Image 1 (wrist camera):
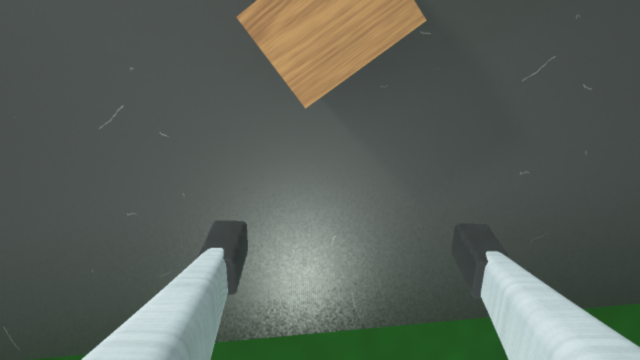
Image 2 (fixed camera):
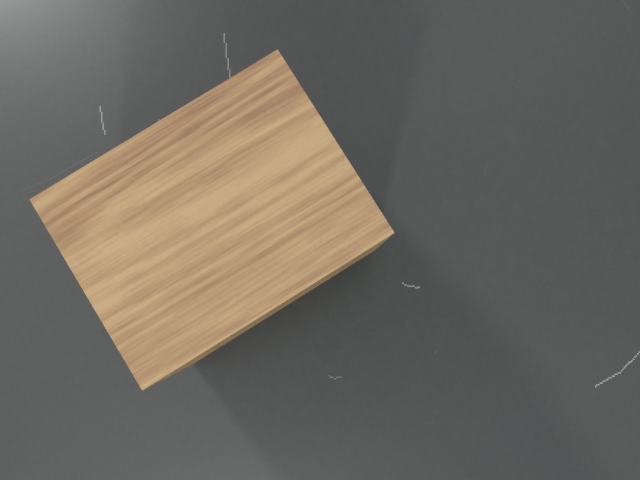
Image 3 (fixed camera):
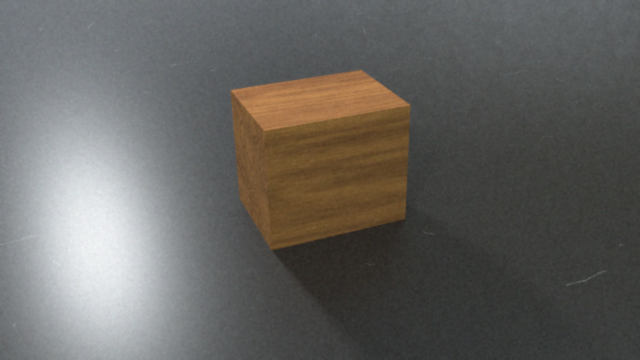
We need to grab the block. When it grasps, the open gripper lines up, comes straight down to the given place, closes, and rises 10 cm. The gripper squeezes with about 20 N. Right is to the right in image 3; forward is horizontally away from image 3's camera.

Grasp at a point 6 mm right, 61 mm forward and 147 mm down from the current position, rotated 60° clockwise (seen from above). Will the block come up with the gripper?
No
